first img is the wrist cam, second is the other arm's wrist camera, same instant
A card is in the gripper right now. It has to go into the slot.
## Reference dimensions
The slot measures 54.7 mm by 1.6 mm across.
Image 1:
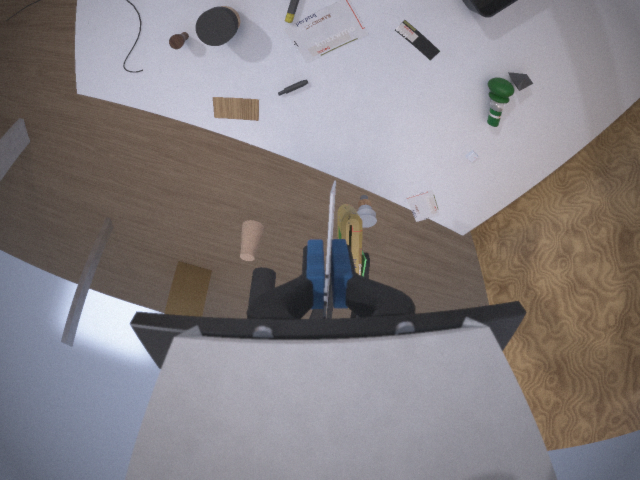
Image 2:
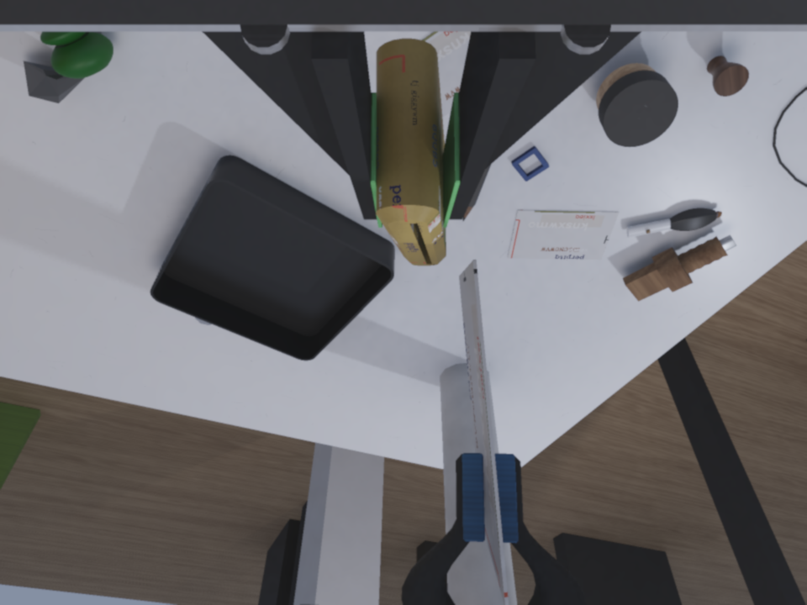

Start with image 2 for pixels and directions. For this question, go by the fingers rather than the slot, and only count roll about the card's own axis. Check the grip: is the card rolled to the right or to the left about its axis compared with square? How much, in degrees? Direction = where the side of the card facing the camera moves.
right, 4°
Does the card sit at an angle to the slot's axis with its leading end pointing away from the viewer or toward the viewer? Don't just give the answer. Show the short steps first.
Leading end at (466, 268)
50 mm back along its center line: (481, 436)
If it were straight, that would be at (468, 439)
The difference has a component of 1.8 px away from the viewer
At about 0.6 px/mm, that's 1.8 / 0.6 = 3.0 mm
Its back end leans asin(3.0 / 50) = 3° that way, so its leading end points toward the viewer
So: toward
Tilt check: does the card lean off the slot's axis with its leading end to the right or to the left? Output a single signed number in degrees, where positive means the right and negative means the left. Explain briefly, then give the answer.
Leading end at (466, 268)
50 mm back along its center line: (481, 436)
If it were straight, that would be at (468, 439)
The difference has a component of 13.8 px to the right
At about 3.43 px/mm, that's 13.8 / 3.43 = 4.0 mm
Its back end leans asin(4.0 / 50) = 5° that way, so its leading end points to the left
So: -5
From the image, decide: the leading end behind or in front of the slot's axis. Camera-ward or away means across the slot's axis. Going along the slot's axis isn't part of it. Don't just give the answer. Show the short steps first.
Image 2: leading end at (466, 268), slot at (423, 247)
Image 1: leading end at (332, 226), slot at (349, 266)
Let g be the gap along the axis, d the offset away from image 2's camera, and s the offset to the right in image 2
s ≈ 11.6 mm
In image 2 it looks 6.4 mm out along the axis: 0.98 g + 0.18 d - 0.01 s = 6.4
In image 1 it looks -25.9 mm out along the axis: 0.42 g - 0.87 d - 0.27 s = -25.9
Solving: g = 1.7 mm, d = 27.0 mm
So: behind
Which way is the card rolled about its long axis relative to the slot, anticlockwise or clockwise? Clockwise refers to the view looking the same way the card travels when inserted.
clockwise
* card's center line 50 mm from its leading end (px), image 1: (330, 250)
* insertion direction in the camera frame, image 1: [-0.02, -0.31, 0.95]
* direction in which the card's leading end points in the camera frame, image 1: [0.06, -0.25, 0.97]
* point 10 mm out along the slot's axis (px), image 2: (423, 287)
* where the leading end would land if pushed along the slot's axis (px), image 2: (466, 263)
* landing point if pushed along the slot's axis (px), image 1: (332, 225)
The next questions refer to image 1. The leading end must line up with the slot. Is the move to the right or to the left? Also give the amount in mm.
right, 3.8 mm
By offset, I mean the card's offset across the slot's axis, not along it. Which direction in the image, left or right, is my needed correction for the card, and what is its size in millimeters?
Right, 3.8 mm
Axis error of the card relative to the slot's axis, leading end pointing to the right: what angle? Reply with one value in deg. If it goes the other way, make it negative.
3
